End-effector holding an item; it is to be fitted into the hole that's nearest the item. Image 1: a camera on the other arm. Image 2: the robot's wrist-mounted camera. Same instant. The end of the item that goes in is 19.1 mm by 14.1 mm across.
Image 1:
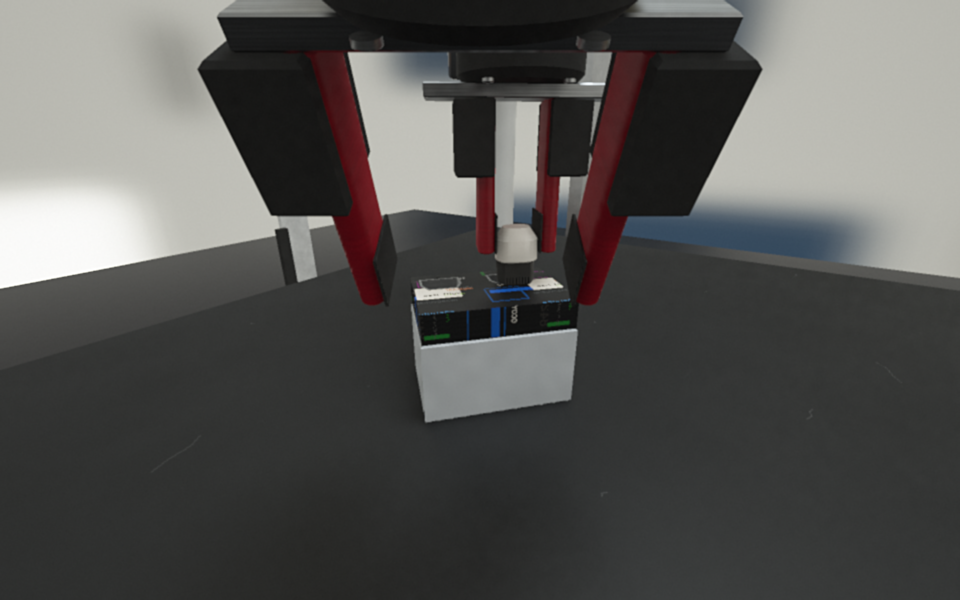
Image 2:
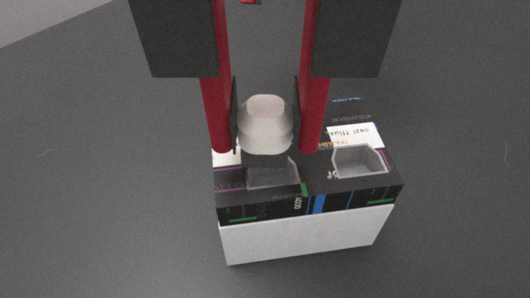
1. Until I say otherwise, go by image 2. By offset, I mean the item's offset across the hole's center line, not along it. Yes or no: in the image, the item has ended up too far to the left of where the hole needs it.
Yes
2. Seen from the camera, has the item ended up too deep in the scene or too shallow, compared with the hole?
Too deep
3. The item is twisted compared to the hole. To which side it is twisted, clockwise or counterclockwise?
Clockwise
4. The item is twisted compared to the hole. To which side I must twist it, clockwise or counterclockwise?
Counterclockwise
